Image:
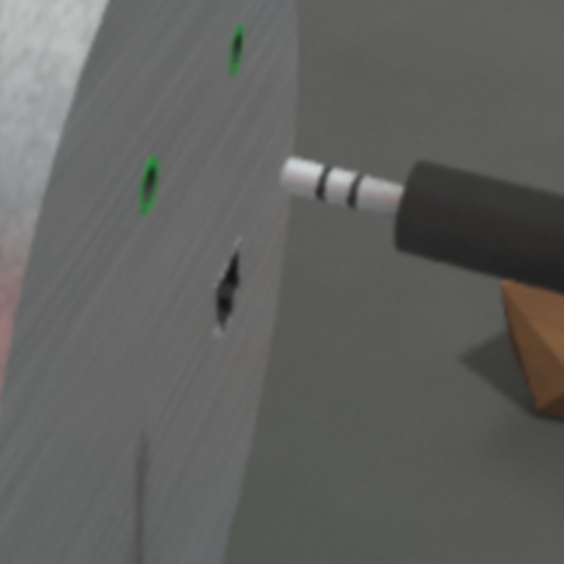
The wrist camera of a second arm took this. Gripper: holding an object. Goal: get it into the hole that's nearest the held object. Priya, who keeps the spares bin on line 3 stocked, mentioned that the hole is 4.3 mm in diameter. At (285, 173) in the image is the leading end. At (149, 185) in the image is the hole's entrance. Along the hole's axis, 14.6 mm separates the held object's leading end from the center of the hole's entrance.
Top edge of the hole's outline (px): (152, 165)
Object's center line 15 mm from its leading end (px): (419, 207)
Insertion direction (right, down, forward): [-0.97, -0.17, 0.18]
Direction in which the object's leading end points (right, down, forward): [-0.92, -0.25, 0.30]
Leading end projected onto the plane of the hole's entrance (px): (152, 151)
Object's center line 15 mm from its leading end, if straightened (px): (425, 196)
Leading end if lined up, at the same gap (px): (281, 207)
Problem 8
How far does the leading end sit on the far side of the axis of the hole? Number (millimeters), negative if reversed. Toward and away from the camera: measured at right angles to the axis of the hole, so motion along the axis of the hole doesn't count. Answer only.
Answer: -1.1
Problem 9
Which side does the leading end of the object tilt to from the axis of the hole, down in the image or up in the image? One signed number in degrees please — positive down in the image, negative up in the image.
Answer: -5
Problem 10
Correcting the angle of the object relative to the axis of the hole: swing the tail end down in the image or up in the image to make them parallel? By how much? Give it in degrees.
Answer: Up, 5 degrees
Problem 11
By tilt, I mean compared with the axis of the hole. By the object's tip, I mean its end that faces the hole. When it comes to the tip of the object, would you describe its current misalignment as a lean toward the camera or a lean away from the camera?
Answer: Away
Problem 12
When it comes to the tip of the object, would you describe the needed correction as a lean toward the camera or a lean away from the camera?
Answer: Toward
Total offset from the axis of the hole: 3.8 mm
